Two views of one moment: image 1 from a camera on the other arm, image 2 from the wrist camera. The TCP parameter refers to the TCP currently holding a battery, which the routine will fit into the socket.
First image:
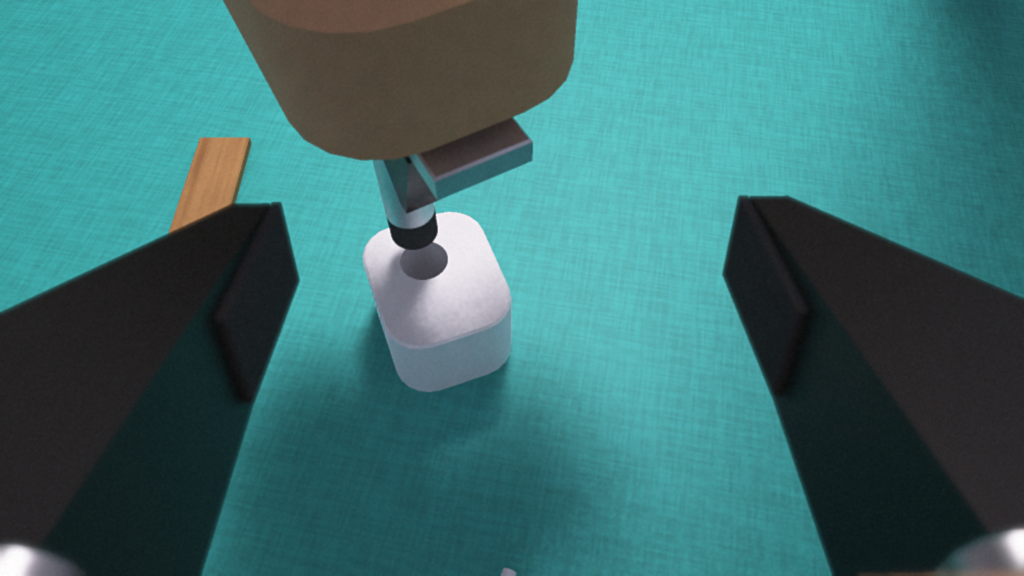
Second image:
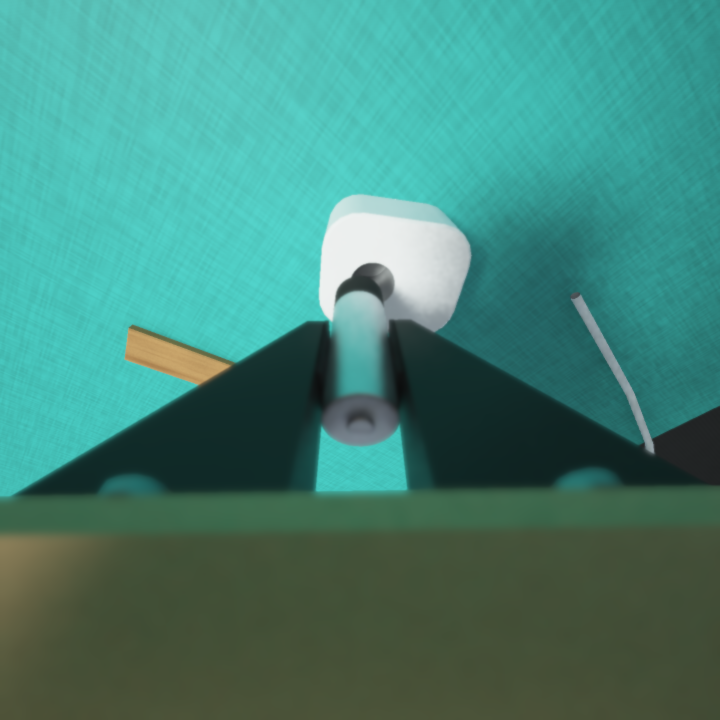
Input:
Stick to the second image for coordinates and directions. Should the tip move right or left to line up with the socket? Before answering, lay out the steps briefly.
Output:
Tip at (358, 297), socket at (372, 284)
Gap along the axis ≈ 9.3 mm
Pushed straight in, it lands at (358, 285)
Its miss has a component of 13.6 px left
Scale that way ≈ 3.06 px/mm
Offset = 13.6 / 3.06 = 4.4 mm
So: right
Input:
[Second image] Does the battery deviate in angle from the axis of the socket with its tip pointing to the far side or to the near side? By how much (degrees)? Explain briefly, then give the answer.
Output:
If it were straight, the battery would be seen about 26° from end-on
It's seen about 27° from end-on
Its rear end leans 27 - 26 = 1° to the far side, so its tip points to the near side
So: near side, 1 degree
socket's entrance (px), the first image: (424, 260)
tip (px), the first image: (414, 231)
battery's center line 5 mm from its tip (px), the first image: (412, 221)
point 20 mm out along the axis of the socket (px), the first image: (417, 219)
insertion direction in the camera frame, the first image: [0.00, 0.56, 0.83]
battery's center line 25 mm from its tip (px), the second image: (359, 344)
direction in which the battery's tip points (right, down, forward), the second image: [-0.01, -0.61, 0.79]
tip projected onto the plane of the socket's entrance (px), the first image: (417, 250)
